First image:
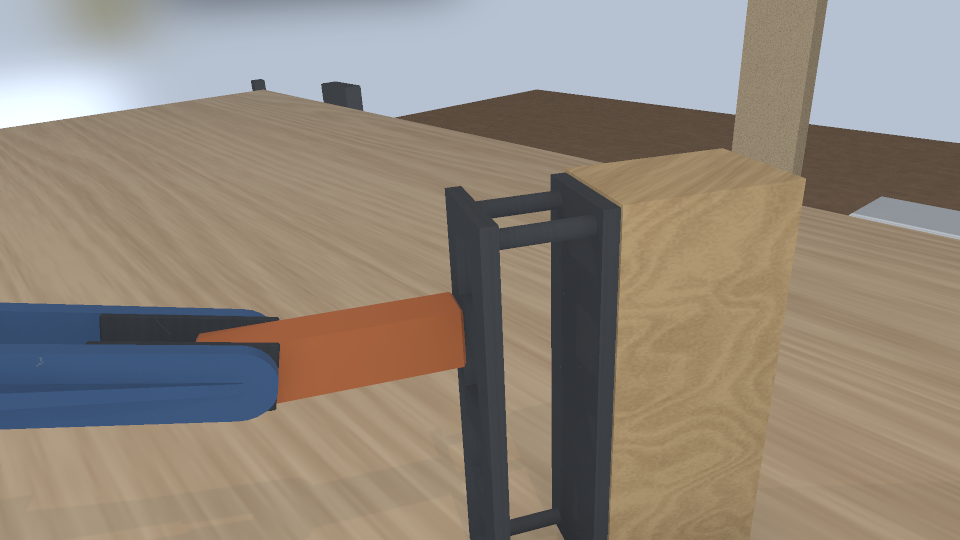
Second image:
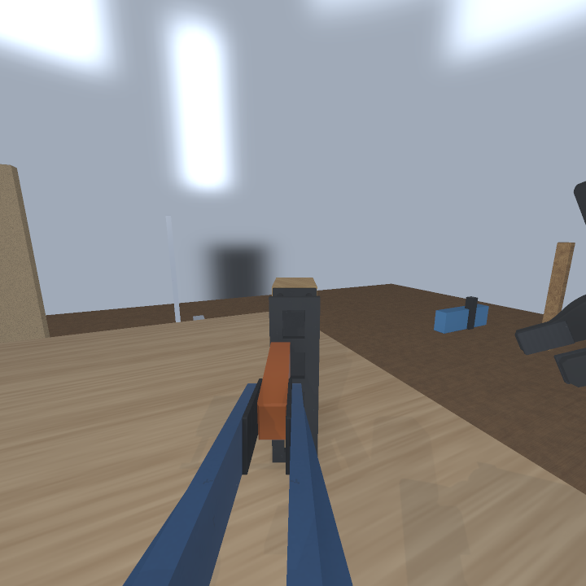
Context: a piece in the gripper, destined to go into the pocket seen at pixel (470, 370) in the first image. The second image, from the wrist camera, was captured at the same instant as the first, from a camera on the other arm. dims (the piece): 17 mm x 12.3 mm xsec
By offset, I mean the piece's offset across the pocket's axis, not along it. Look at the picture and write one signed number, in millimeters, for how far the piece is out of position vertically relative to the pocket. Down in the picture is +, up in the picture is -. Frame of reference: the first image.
-11.6 mm
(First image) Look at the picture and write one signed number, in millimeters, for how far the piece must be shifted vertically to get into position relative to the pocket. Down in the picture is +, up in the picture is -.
+11.6 mm
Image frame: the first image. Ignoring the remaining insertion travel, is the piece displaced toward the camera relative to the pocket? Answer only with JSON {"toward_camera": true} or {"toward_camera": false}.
{"toward_camera": false}
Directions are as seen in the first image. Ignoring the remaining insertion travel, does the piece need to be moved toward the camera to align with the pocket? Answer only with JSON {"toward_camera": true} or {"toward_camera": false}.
{"toward_camera": true}
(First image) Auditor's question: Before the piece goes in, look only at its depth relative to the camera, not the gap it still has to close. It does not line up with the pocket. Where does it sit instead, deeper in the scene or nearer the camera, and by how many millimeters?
Deeper in the scene, 3.0 mm
